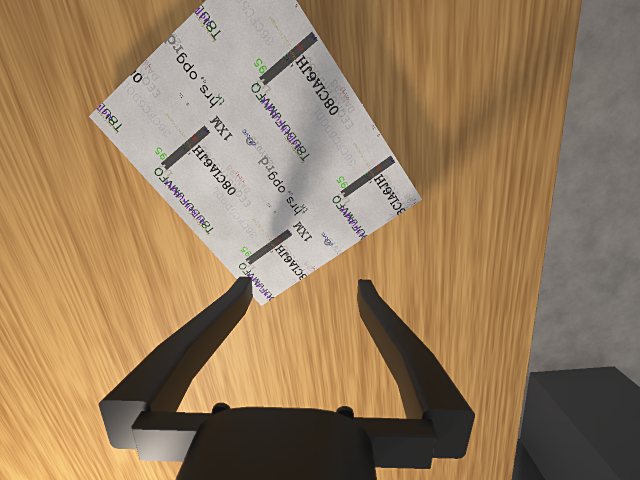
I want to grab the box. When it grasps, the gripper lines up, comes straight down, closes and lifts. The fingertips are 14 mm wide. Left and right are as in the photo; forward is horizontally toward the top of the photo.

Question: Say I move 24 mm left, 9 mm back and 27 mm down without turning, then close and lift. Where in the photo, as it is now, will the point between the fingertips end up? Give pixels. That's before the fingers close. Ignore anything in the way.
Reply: [271, 281]

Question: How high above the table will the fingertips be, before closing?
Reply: 16 mm

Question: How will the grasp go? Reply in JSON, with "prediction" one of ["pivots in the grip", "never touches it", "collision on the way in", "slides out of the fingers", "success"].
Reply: {"prediction": "slides out of the fingers"}
